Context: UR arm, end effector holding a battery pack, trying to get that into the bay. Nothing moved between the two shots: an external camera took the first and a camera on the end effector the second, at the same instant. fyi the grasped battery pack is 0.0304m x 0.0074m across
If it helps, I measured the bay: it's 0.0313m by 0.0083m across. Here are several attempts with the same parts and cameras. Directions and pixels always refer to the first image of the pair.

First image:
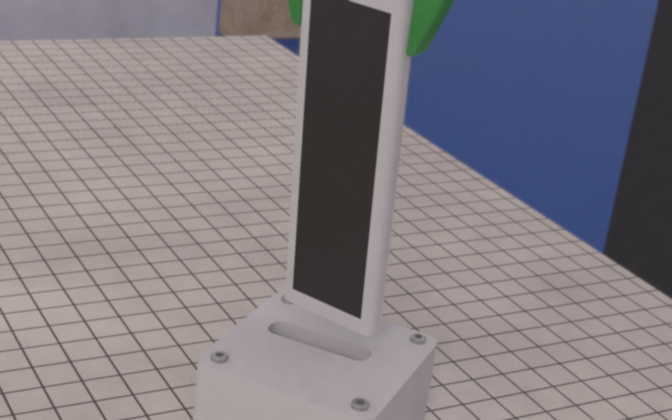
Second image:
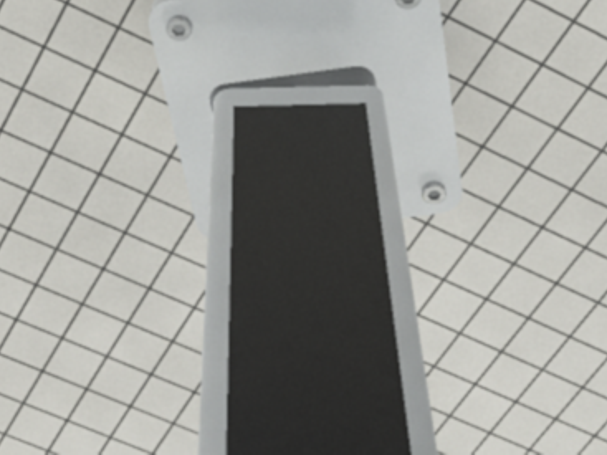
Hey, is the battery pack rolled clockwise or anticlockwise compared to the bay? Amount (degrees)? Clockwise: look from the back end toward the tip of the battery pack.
Clockwise, 9 degrees
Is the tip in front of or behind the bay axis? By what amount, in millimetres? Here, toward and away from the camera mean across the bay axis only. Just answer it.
Behind, 2.2 mm
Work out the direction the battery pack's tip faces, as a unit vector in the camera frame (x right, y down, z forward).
[-0.07, 0.86, 0.51]

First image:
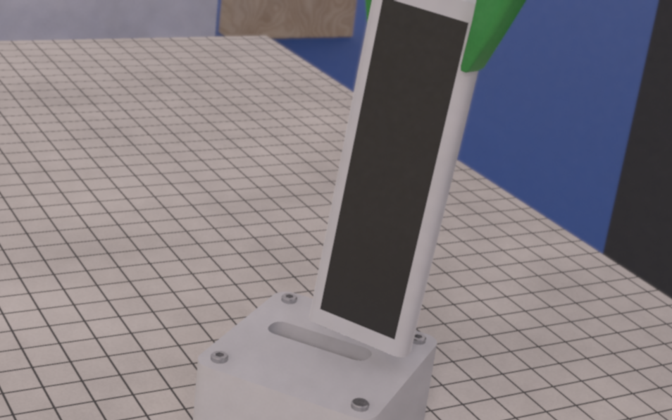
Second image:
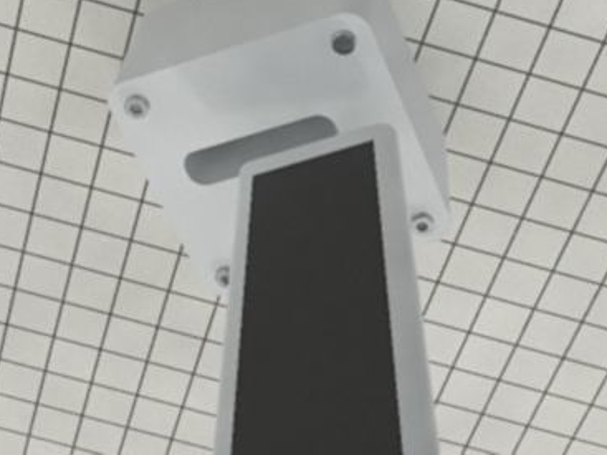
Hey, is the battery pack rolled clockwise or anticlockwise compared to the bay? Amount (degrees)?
Clockwise, 2 degrees
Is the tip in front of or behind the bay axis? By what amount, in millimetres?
In front, 5.2 mm
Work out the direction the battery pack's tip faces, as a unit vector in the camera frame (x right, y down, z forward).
[-0.18, 0.90, 0.41]
